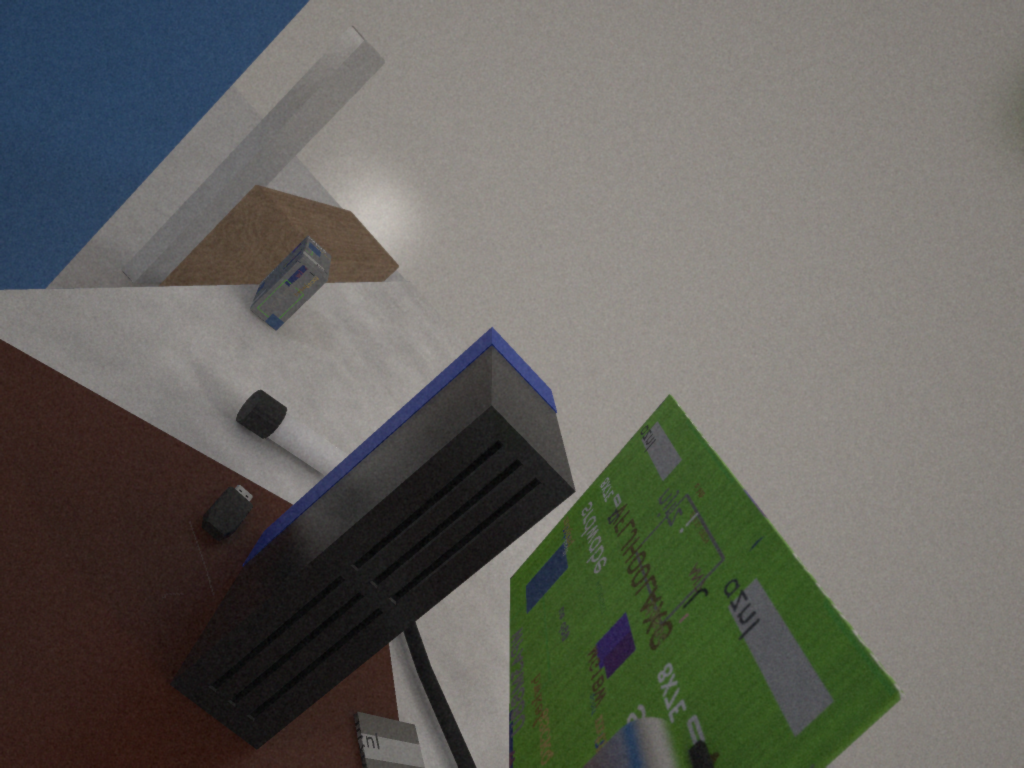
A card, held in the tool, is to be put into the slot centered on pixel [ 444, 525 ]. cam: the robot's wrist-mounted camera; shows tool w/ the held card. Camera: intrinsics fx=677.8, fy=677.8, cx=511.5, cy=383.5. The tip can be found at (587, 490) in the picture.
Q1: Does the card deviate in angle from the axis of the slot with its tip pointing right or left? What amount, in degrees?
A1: right, 1°
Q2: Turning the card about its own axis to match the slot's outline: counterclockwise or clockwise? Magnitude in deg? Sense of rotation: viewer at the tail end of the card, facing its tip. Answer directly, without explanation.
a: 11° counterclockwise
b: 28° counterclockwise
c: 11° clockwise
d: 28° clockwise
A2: c
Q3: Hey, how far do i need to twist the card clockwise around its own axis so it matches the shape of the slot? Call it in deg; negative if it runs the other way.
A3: +11
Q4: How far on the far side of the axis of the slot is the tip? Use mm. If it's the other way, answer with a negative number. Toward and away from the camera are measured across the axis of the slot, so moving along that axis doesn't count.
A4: -27
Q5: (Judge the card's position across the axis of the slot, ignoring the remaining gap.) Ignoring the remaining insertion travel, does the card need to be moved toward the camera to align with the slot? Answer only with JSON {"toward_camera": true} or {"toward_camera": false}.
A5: {"toward_camera": false}
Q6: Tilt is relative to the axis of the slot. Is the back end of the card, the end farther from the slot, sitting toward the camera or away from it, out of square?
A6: Toward the camera
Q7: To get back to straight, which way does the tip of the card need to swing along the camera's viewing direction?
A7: Toward the camera
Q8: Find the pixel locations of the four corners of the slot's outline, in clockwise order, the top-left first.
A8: (372, 581), (515, 461), (520, 466), (377, 585)
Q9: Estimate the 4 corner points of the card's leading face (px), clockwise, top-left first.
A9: (664, 398), (668, 401), (516, 575), (513, 573)
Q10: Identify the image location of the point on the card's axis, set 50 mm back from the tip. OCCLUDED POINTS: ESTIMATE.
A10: (625, 639)
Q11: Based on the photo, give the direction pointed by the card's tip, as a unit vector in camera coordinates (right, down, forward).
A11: [0.00, -0.28, 0.96]
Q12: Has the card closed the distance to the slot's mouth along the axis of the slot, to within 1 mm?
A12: no
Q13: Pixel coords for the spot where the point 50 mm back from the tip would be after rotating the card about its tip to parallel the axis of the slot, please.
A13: (634, 648)
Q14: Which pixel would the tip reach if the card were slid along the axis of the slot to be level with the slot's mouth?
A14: (569, 429)
